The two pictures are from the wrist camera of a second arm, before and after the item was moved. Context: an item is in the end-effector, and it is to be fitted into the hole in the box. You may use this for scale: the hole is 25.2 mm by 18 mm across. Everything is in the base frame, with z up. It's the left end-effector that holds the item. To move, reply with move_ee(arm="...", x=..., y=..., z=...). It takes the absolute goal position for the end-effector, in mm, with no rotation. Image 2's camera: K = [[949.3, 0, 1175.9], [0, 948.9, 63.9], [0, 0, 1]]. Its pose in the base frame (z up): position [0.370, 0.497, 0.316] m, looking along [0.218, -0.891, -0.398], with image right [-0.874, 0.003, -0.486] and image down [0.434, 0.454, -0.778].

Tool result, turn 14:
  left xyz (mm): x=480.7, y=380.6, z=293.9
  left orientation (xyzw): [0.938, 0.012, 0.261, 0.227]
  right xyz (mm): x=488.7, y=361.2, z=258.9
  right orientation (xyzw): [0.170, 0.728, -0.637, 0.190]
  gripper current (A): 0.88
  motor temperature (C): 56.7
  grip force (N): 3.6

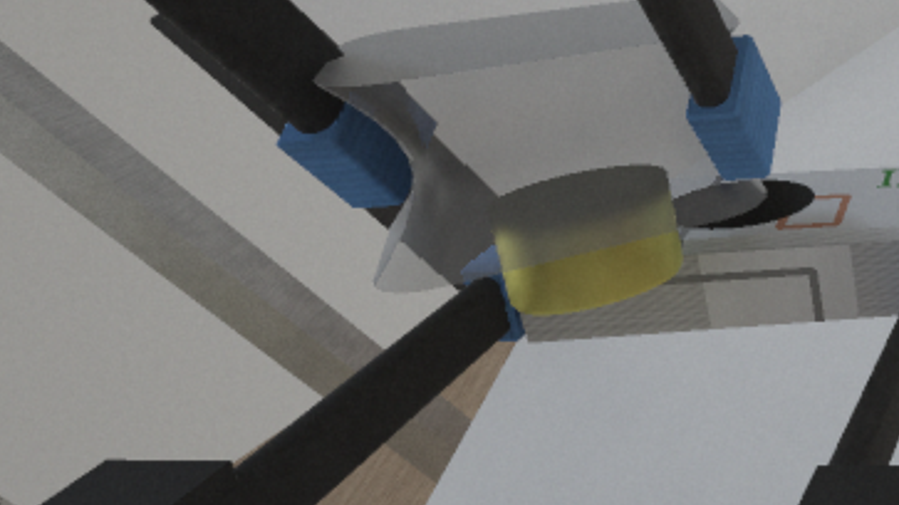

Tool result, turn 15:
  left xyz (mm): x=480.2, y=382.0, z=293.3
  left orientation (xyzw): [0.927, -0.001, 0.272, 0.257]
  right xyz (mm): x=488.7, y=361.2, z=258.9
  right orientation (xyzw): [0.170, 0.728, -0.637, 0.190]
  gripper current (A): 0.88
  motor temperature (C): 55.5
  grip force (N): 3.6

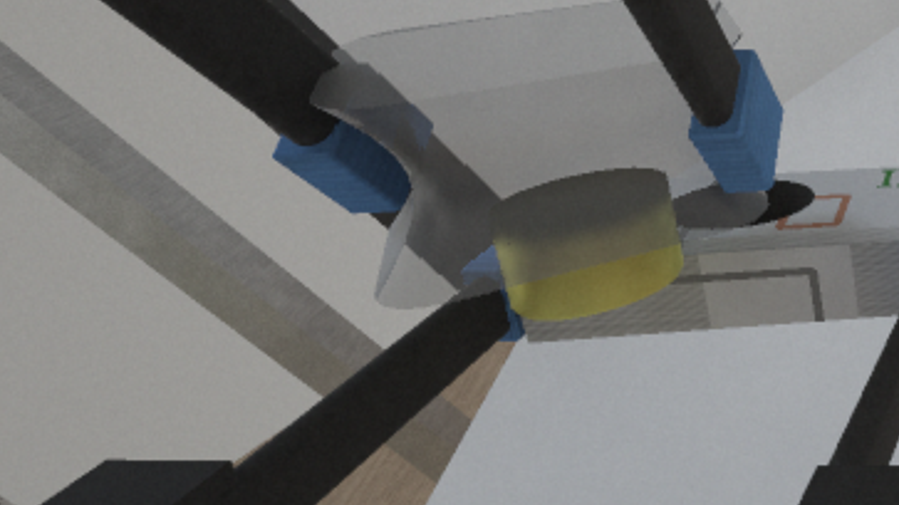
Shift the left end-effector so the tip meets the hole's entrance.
move_ee(arm="left", x=473.8, y=355.8, z=285.9)

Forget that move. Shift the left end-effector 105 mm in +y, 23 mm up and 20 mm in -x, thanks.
move_ee(arm="left", x=460.2, y=487.0, z=316.3)

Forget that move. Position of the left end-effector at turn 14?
x=480.7, y=380.6, z=293.9
